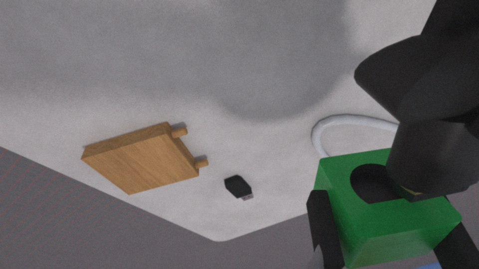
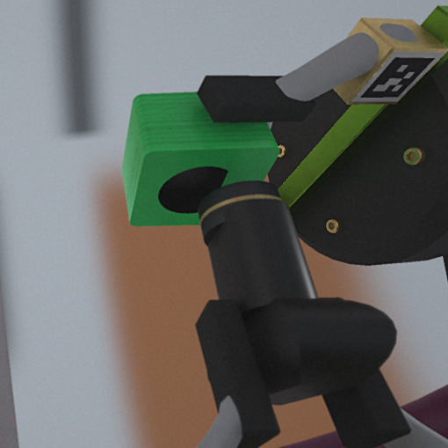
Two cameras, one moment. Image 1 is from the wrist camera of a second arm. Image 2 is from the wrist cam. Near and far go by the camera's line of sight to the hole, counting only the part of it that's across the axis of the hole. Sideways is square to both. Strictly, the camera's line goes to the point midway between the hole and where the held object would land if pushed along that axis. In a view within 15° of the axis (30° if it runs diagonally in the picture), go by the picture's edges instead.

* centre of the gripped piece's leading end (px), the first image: [423, 182]
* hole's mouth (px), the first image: [381, 185]
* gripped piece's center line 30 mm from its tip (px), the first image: [462, 107]
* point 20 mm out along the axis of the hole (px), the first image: [401, 146]
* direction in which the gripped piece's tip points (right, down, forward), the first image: [0.15, 0.76, 0.63]
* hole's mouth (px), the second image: [196, 191]
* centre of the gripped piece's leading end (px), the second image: [238, 201]
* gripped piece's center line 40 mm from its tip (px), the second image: [278, 352]
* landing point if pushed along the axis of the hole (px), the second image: [229, 176]
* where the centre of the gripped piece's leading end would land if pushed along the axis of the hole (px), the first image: [412, 199]
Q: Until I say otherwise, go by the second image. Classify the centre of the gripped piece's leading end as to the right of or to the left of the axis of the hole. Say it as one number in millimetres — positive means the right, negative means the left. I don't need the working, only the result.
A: 9.8
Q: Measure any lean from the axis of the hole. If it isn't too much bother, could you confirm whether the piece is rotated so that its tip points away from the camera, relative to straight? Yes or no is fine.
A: No
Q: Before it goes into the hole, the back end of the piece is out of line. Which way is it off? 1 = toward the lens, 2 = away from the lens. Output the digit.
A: 2
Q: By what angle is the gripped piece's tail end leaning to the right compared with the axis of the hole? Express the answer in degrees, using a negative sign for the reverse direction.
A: -3.2
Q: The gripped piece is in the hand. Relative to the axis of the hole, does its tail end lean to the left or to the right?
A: left
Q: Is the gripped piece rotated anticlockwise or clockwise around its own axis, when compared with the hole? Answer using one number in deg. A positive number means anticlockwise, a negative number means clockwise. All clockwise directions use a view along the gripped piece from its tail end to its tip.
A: -0.6
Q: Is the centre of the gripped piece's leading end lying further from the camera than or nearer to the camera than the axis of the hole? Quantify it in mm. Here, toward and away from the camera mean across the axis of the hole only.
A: nearer, 2.9 mm
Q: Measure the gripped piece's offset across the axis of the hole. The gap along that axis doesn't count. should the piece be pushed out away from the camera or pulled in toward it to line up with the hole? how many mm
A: pushed out away from the camera, 2.9 mm
